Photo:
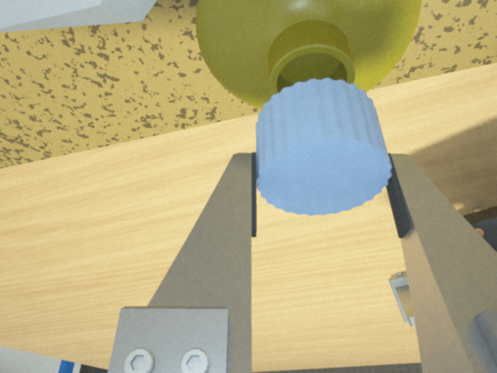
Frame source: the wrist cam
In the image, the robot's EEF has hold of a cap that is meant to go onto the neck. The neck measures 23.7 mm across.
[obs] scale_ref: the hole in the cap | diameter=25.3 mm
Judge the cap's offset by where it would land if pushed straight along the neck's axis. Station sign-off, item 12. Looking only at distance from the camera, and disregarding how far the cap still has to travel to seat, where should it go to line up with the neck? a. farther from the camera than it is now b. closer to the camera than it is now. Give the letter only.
b

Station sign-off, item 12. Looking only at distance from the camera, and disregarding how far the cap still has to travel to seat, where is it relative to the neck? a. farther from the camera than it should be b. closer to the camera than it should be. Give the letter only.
a

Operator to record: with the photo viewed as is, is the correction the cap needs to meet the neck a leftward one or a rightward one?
Rightward

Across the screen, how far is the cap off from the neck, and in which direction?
1 mm to the left
